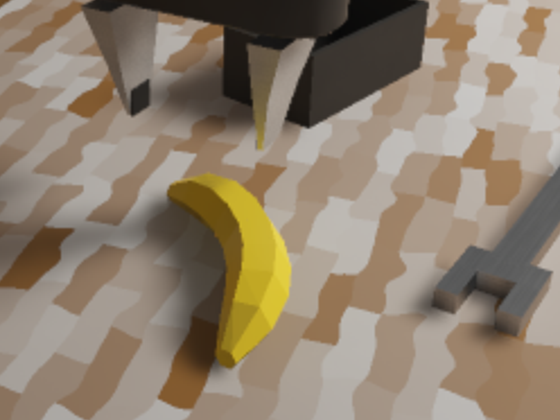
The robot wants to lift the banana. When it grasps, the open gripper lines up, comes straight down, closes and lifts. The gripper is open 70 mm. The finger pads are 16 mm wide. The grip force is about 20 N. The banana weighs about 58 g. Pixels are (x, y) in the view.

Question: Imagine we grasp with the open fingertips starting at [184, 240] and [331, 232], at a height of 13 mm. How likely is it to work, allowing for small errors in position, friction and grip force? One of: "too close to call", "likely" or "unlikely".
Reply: too close to call
